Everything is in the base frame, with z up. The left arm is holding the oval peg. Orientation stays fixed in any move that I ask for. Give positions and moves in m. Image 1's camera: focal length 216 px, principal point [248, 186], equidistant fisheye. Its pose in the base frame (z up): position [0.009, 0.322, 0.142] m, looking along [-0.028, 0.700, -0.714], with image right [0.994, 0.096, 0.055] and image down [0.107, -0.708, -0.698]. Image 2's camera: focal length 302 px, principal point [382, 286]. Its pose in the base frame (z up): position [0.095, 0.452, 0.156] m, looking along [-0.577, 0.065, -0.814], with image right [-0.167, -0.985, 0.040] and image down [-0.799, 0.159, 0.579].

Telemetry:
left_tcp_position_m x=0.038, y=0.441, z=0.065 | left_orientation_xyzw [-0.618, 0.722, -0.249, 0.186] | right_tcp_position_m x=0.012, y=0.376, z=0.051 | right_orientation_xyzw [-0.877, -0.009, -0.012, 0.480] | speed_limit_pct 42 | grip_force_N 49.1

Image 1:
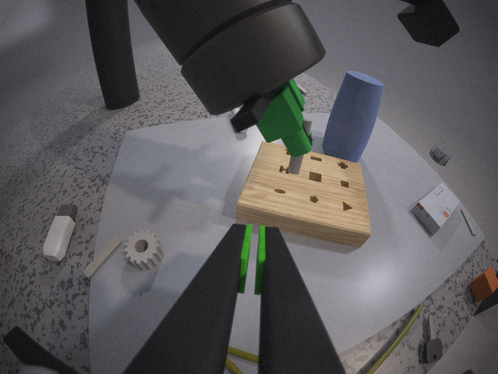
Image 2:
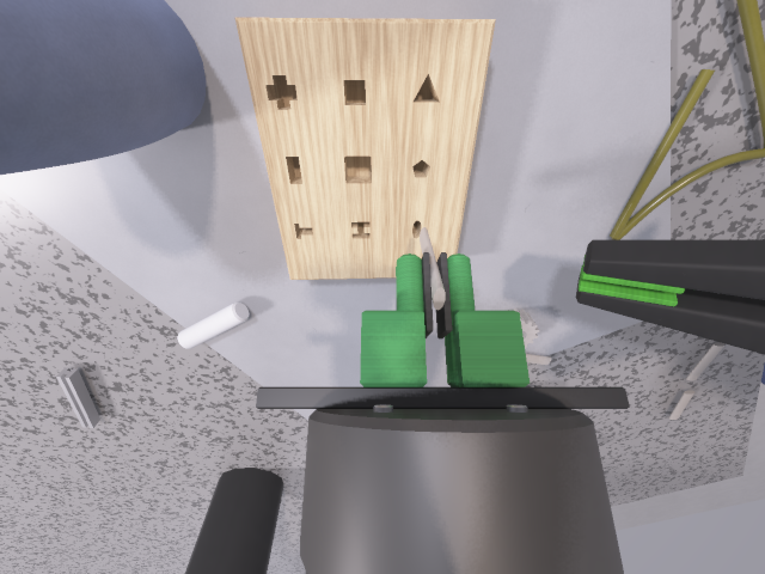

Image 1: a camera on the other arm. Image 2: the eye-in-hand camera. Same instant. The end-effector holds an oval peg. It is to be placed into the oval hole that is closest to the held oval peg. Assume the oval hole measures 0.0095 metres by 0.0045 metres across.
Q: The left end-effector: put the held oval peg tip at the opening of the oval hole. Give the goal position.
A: x=0.031, y=0.442, z=0.044
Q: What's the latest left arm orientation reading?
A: [-0.618, 0.722, -0.249, 0.186]
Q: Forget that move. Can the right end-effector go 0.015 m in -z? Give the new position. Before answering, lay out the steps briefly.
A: Now at x=0.012, y=0.376, z=0.051
Move by x=0.000, y=0.000, z=-0.015
x: 0.012 + 0.000 = 0.012
y: 0.376 + 0.000 = 0.376
z: 0.051 - 0.015 = 0.036
=> x=0.012, y=0.376, z=0.036
